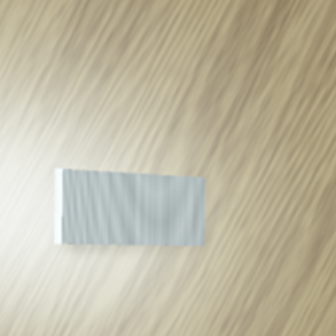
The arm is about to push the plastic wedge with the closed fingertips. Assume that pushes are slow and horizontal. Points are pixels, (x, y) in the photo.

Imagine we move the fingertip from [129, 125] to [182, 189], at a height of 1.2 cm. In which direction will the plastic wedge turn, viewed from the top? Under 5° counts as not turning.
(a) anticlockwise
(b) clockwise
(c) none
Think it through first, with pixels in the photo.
In the photo, it goes mostly down.
The center of mass is at [111, 209].
The push's line passes right of the center of mass.
Pushing down, right of the center of mass, turns it clockwise.
Answer: b
